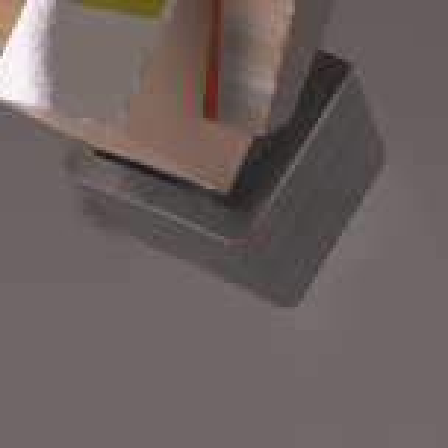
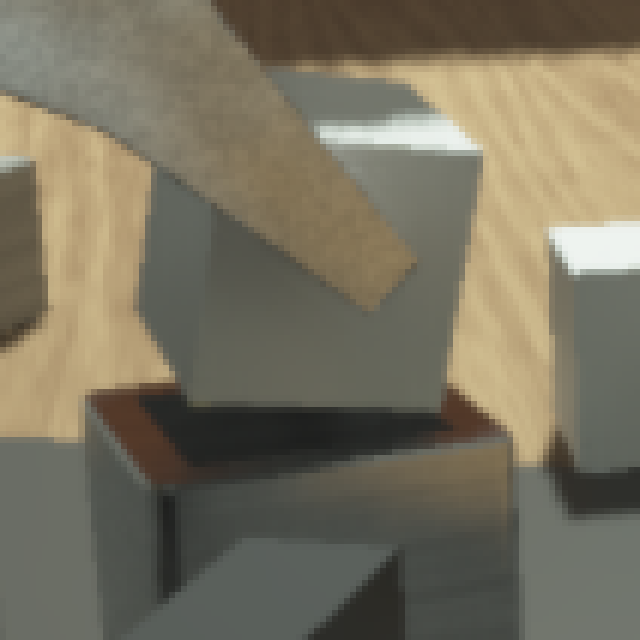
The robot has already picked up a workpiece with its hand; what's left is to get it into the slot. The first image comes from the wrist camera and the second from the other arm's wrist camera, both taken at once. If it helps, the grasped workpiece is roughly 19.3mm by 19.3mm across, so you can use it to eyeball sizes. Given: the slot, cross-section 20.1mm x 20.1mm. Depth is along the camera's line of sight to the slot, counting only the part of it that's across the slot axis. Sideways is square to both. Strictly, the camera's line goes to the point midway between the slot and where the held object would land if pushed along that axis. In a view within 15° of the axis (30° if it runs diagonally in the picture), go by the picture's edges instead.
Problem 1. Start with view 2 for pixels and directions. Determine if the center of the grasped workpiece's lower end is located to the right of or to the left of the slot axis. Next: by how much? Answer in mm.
Left, 0.2 mm
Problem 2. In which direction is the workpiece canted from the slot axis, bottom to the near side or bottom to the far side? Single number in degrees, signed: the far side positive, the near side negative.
5
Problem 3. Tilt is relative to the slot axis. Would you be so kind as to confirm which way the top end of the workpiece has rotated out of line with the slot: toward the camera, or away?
Toward
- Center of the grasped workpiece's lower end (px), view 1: [195, 100]
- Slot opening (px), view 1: [201, 113]
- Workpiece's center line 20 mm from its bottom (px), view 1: [88, 31]
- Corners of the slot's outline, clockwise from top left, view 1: [172, 30], [314, 75], [231, 209], [93, 154]
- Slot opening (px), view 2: [290, 412]
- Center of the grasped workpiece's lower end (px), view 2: [284, 361]
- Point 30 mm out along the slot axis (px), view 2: [263, 29]
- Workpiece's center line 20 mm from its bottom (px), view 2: [321, 115]
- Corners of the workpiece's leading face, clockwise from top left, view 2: [133, 312], [368, 323], [440, 412], [188, 404]
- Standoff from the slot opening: 3.9 mm
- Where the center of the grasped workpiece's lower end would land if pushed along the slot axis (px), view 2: [287, 409]
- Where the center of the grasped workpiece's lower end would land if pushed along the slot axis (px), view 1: [207, 115]
